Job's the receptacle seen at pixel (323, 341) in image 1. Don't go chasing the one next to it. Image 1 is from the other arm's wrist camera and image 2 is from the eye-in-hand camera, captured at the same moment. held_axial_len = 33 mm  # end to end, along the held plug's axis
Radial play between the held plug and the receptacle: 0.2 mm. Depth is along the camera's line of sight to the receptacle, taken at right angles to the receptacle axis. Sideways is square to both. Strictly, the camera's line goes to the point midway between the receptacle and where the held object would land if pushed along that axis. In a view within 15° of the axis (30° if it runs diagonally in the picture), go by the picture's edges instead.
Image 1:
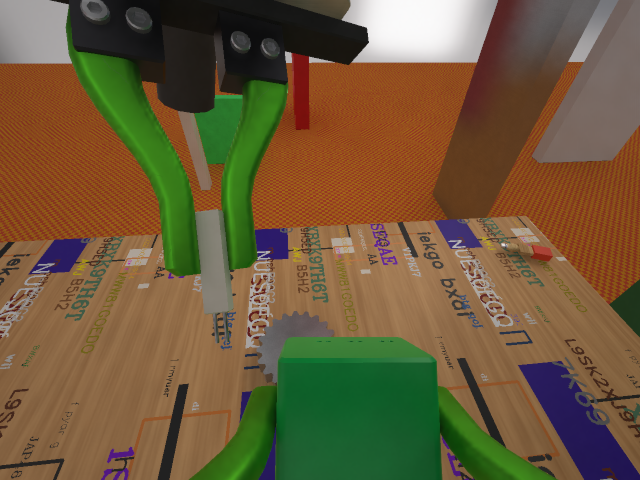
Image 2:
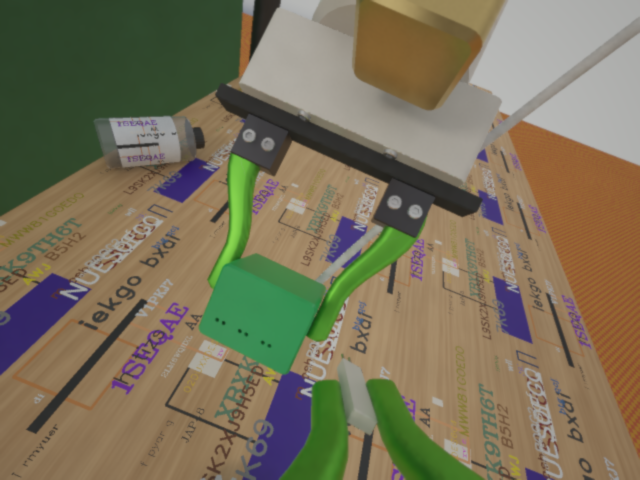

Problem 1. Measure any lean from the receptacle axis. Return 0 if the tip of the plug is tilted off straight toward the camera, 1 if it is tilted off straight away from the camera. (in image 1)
1
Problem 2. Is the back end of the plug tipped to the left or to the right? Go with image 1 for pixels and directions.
left
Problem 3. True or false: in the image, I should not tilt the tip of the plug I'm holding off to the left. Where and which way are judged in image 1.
False
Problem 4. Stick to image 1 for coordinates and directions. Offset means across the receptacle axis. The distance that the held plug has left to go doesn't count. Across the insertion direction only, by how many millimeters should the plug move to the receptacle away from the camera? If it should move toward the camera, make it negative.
+6.9 mm
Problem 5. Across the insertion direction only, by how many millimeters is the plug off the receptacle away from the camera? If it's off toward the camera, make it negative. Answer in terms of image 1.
-6.9 mm
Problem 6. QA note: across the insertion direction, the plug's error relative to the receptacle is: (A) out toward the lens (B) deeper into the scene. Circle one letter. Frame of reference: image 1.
A
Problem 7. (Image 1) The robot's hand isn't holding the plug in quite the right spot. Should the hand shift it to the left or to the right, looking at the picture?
It should shift it to the right.
